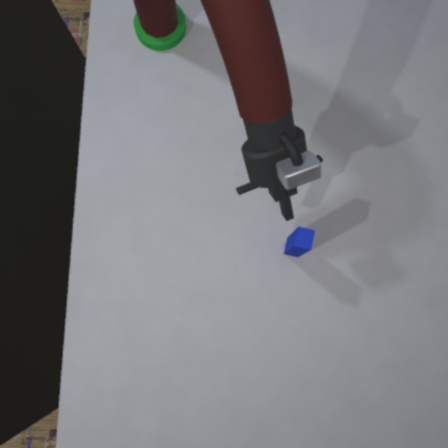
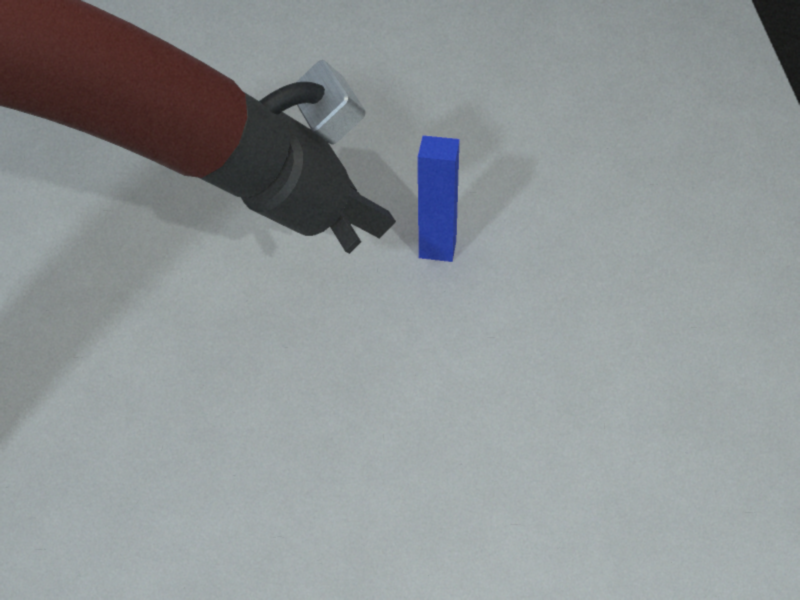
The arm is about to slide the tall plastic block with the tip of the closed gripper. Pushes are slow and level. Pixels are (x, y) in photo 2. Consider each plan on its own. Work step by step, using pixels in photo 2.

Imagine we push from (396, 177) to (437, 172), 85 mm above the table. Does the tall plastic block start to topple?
Center of mass: (438, 201)
The push is 85 mm up, and the edge of the base is 16 mm past the center of mass.
Tipping takes table friction over about 0.2, and most tables have more.
Answer: Yes

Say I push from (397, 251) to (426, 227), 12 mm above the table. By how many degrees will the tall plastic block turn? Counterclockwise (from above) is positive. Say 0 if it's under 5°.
Center of mass: (438, 201)
Looking along the push, its line passes 16 mm left of the center of mass.
Pushing on the left turns it clockwise.
Answer: -23
